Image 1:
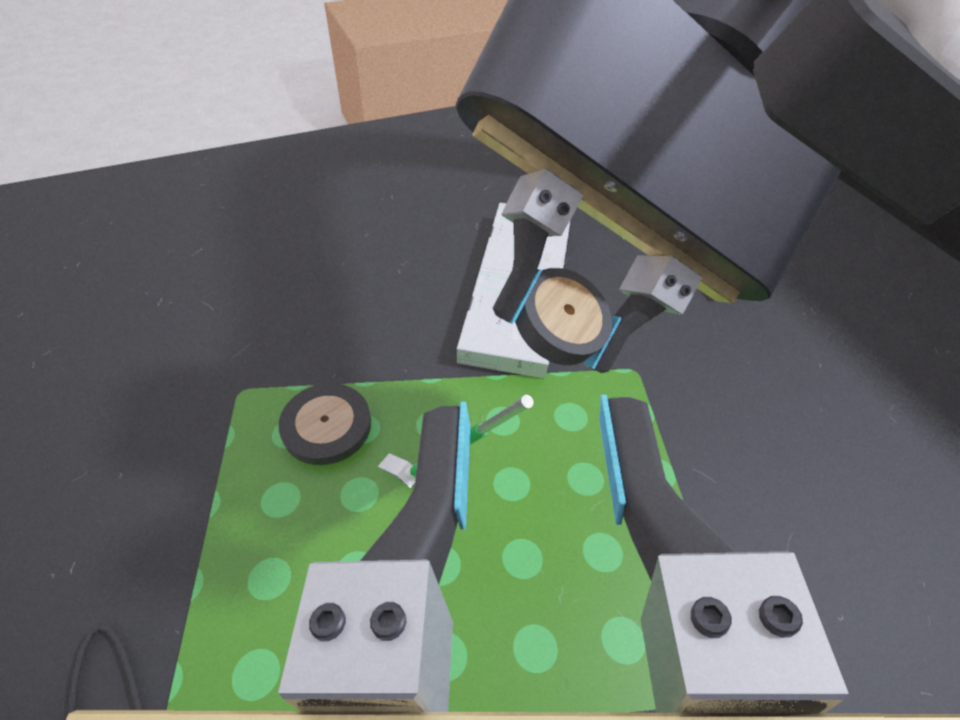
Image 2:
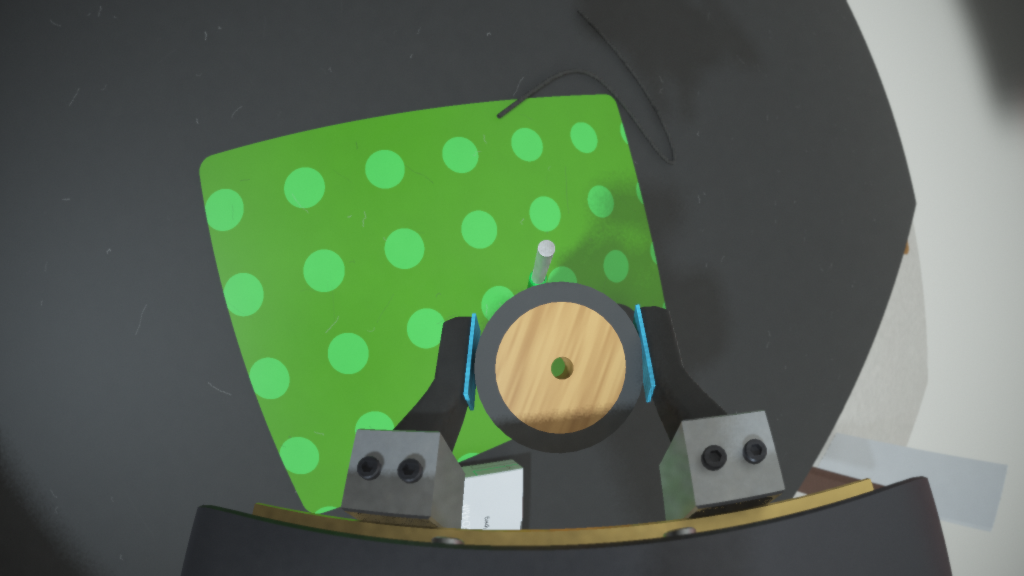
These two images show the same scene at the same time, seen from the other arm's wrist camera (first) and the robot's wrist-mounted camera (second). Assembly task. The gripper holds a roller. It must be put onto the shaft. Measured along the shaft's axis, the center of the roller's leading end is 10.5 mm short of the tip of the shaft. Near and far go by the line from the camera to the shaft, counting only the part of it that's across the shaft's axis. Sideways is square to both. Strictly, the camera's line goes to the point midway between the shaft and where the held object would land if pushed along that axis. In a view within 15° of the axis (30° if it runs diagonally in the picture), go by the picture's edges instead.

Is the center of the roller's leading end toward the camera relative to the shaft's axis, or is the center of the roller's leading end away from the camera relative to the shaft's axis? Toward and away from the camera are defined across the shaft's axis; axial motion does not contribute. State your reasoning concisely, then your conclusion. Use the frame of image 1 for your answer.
Image 1: leading end at (555, 322), shaft at (527, 401)
Image 2: leading end at (554, 366), shaft at (546, 248)
Let g be the gap along the axis, d the offset away from image 1's camera, and s the offset downward in image 1
s ≈ -18.8 mm
In image 1 it looks 26.5 mm out along the axis: 0.57 g + 0.82 d + 0.06 s = 26.5
In image 2 it looks -26.9 mm out along the axis: 0.27 g - 0.92 d + 0.29 s = -26.9
Solving: g = 10.5 mm, d = 26.4 mm
So: away
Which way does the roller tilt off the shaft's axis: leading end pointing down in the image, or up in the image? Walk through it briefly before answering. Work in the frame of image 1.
Leading end at (555, 322)
10 mm back along its center line: (568, 310)
If it were straight, that would be at (569, 311)
The difference has a component of 1.9 px up in the image
At about 2.58 px/mm, that's 1.9 / 2.58 = 0.7 mm
Its back end leans asin(0.7 / 10) = 4° that way, so its leading end points down in the image
So: down
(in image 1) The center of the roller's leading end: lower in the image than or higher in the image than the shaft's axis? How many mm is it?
18.8 mm higher
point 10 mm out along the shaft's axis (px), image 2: (549, 238)
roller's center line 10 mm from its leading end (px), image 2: (561, 368)
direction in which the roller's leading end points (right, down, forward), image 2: [-0.06, 0.14, 0.99]
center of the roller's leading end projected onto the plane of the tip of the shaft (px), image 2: (550, 366)
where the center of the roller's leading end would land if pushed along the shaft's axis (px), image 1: (542, 333)
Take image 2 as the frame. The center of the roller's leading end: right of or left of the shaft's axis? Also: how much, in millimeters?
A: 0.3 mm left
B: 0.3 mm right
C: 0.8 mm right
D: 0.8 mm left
C
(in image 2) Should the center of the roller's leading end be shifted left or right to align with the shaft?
left
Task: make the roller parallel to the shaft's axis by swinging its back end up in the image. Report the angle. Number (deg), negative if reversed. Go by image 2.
+2
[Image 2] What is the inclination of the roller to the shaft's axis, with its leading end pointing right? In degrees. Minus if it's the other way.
-4
